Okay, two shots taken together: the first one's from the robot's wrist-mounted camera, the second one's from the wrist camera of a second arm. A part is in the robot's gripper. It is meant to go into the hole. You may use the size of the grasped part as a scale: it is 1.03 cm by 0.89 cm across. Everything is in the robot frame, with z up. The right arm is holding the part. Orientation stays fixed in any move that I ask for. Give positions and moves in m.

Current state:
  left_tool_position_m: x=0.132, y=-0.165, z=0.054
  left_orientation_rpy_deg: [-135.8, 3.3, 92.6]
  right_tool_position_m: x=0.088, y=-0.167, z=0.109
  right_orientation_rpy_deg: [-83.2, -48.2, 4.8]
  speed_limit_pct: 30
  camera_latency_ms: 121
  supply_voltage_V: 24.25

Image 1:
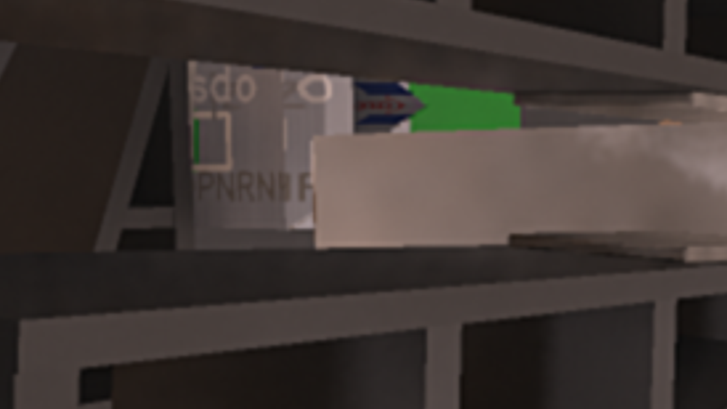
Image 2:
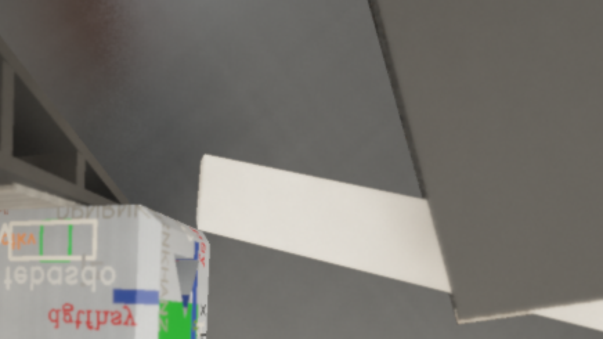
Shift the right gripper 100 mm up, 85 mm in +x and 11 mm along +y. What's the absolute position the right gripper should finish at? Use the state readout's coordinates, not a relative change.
x=0.173, y=-0.156, z=0.209
